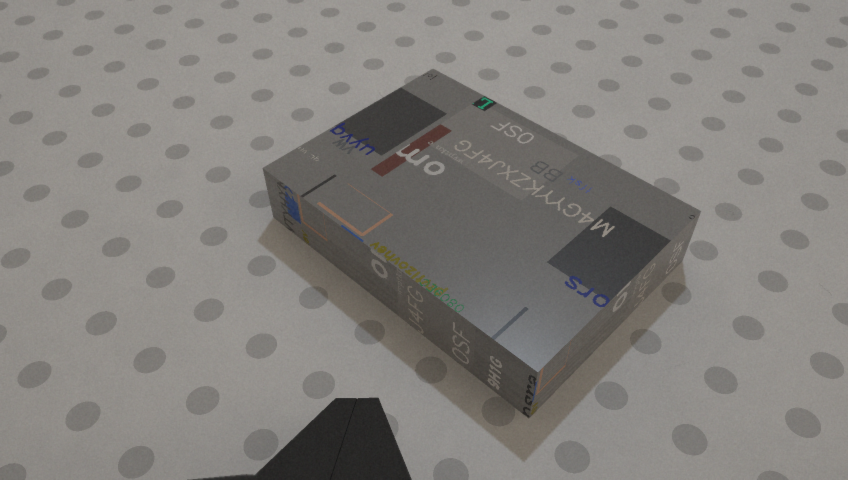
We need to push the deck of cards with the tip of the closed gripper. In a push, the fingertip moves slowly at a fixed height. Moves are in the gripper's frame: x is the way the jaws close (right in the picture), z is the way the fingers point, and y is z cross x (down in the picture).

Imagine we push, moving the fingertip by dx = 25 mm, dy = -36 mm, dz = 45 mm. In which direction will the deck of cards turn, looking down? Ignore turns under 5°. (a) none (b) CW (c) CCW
a

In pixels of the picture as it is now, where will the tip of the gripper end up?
[458, 233]

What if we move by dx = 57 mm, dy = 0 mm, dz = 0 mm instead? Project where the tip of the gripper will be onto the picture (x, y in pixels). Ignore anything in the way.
[613, 416]
